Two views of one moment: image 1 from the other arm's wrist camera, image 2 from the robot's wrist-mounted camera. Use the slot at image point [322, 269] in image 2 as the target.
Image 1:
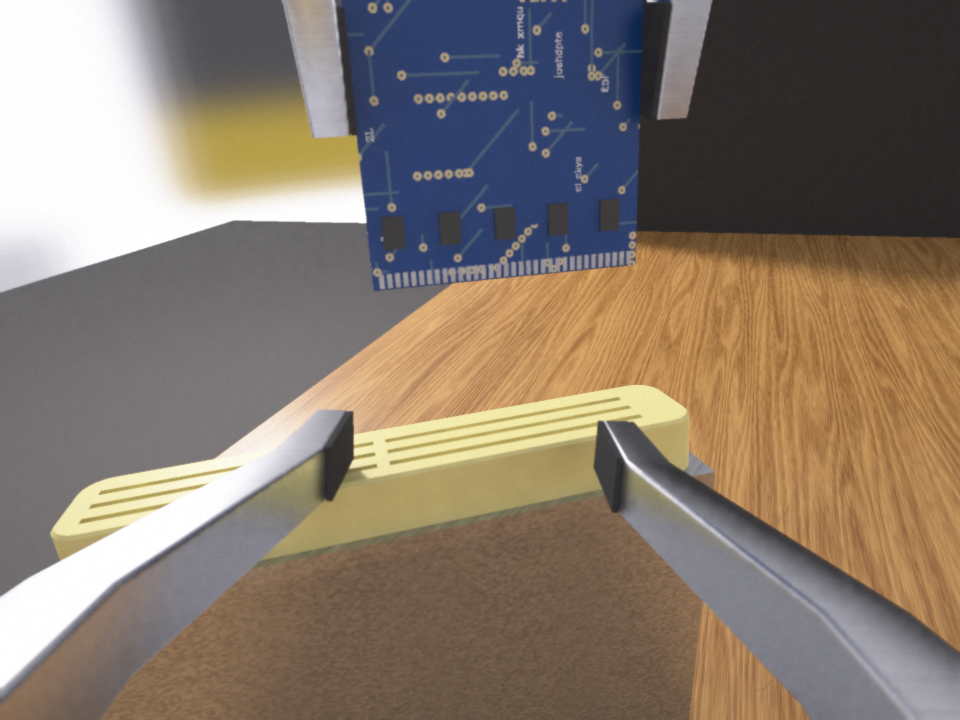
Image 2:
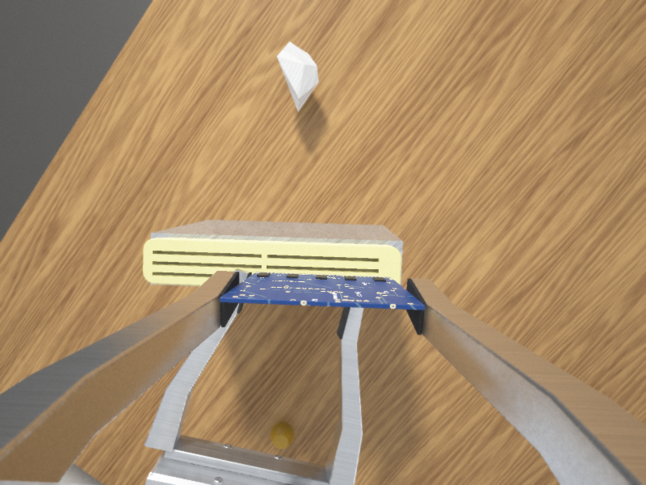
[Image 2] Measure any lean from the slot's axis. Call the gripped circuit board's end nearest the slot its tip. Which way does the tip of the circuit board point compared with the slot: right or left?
Left
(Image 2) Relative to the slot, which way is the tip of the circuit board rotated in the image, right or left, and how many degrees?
Left, 2.0 degrees
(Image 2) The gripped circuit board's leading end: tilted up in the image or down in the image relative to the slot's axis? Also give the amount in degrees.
Up, 0.7 degrees
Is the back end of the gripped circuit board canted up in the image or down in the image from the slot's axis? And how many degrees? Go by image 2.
Down, 0.7 degrees
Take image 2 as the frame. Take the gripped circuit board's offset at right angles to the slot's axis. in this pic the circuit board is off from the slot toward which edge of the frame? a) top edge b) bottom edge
a
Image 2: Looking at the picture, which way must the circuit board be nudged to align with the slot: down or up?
Down
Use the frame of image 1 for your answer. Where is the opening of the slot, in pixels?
x=513, y=428
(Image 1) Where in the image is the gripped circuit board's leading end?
x=509, y=277
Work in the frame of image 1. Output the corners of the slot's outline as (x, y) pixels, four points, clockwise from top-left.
x=389, y=449, x=626, y=405, x=630, y=408, x=390, y=453
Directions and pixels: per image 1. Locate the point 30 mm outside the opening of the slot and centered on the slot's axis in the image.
x=505, y=325
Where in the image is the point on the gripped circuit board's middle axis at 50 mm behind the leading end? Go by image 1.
x=501, y=66
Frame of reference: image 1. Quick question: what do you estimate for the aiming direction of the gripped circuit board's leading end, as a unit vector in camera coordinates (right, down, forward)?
[0.06, 0.94, 0.33]
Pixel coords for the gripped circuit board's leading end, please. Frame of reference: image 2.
x=323, y=275
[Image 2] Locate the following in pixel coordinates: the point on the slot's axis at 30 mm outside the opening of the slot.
x=319, y=275
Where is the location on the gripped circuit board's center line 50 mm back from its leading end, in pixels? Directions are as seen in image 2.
x=322, y=294
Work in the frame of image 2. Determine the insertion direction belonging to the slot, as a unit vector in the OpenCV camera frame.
[0.04, -0.04, 1.00]
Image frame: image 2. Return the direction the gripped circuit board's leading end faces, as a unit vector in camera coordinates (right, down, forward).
[0.01, -0.05, 1.00]
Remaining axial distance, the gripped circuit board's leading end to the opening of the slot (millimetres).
43 mm
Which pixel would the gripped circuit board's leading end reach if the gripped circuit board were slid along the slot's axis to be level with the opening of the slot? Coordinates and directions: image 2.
x=326, y=267
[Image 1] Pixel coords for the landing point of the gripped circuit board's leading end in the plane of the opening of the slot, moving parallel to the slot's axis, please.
x=520, y=425
